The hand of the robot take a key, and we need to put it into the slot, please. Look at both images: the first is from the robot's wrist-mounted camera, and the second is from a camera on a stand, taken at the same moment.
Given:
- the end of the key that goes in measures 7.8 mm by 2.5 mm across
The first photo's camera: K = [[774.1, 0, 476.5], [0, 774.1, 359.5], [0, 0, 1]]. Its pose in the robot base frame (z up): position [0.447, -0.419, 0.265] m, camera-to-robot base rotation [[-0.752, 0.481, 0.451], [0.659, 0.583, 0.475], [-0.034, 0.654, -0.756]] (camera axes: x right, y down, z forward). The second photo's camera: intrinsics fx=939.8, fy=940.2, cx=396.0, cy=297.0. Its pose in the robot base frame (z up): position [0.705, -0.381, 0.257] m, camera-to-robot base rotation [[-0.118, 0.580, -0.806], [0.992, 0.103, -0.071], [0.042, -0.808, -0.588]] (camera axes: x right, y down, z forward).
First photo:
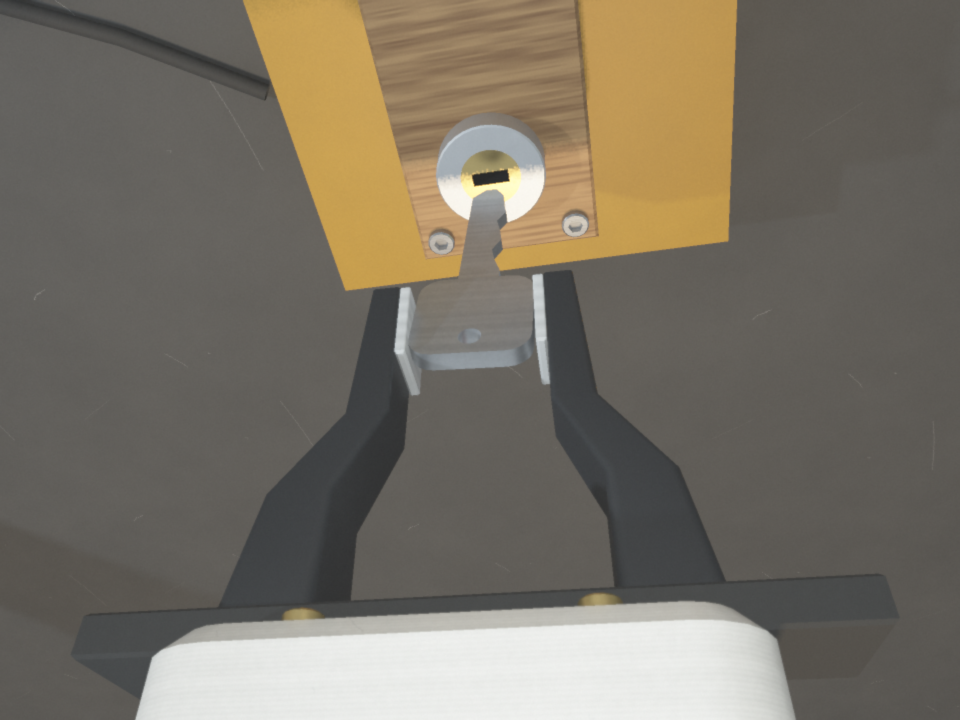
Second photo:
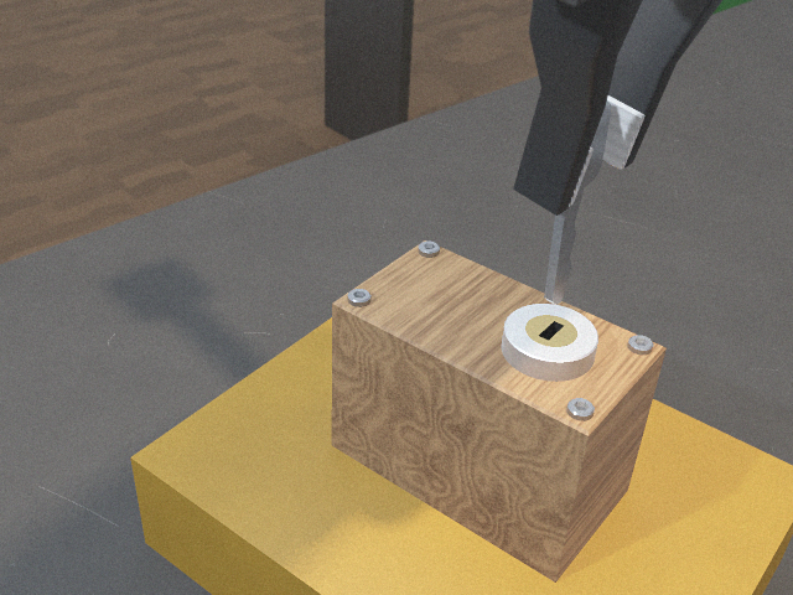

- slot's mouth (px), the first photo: (490, 178)
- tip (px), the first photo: (492, 194)
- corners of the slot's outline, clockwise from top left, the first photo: (471, 174), (508, 169), (510, 181), (473, 186)
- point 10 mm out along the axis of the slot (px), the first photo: (489, 199)
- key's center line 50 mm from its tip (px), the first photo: (471, 341)
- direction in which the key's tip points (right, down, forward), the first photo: [0.09, -0.66, 0.75]
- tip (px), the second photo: (555, 301)
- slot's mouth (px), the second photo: (551, 330)
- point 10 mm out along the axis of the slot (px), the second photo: (556, 300)
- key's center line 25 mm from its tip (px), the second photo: (566, 221)
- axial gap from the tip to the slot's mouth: 9.0 mm
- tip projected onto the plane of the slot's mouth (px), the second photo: (550, 328)
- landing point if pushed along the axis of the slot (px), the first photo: (493, 174)
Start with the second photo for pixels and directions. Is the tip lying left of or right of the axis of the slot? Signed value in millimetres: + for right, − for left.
-0.4
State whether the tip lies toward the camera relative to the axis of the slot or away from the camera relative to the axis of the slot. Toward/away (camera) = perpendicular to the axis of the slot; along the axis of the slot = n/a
away
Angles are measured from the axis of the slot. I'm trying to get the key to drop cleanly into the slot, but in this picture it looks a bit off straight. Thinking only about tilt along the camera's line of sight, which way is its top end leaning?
Toward the camera
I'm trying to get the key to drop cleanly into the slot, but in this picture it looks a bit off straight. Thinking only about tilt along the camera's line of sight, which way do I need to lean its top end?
Away from the camera
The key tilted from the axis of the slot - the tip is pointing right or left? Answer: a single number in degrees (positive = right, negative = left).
1
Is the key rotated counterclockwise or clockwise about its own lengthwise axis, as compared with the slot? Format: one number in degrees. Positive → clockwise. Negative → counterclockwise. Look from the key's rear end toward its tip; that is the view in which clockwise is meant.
2
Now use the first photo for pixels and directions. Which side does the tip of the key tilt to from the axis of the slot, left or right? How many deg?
right, 3°
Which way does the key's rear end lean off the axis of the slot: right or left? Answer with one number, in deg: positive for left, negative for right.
3
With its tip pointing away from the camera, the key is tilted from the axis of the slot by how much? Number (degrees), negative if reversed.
-1
